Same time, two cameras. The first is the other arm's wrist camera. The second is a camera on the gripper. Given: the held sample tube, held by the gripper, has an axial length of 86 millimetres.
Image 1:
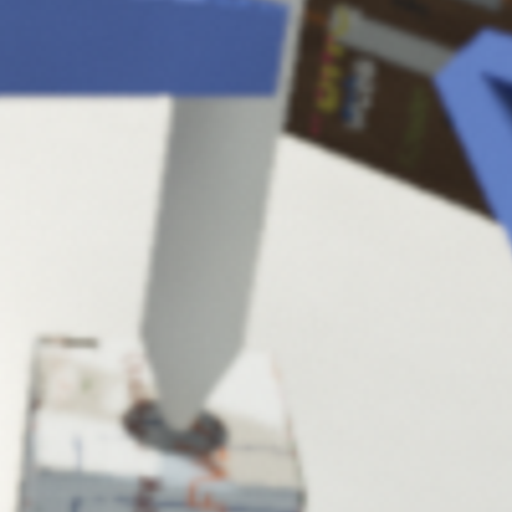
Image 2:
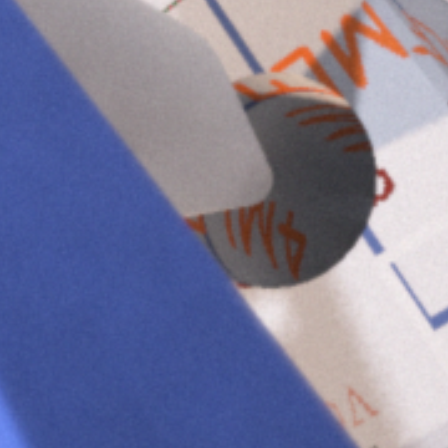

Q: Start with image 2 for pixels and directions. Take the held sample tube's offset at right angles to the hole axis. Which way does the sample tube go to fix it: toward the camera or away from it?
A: Toward the camera, 1.1 mm.
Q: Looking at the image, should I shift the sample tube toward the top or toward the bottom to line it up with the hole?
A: Shift it toward the top of the image.
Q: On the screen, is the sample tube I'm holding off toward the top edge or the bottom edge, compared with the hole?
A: bottom
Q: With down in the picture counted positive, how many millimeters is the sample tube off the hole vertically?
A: 1.0 mm
